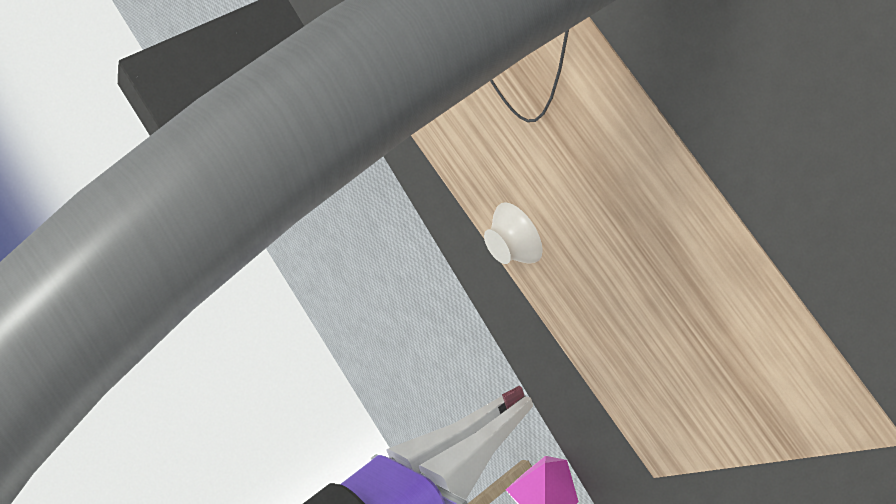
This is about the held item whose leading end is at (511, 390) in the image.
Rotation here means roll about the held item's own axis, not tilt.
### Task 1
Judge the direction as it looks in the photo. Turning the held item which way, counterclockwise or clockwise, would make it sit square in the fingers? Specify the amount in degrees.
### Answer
18° counterclockwise

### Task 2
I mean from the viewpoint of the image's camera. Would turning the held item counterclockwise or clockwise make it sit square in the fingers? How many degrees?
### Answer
18° counterclockwise
